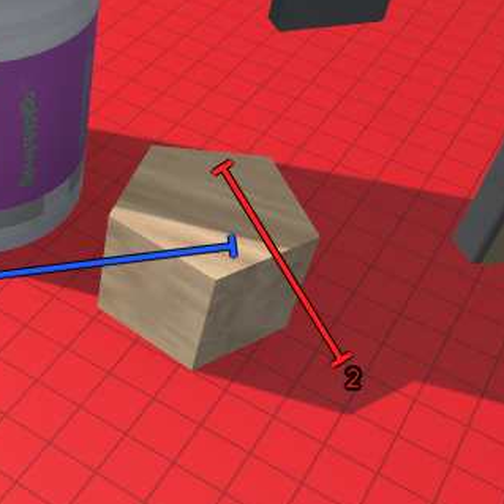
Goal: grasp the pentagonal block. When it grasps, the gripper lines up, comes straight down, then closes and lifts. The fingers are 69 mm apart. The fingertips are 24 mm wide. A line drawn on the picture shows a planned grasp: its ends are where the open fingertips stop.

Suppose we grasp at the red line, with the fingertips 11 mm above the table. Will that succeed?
Yes
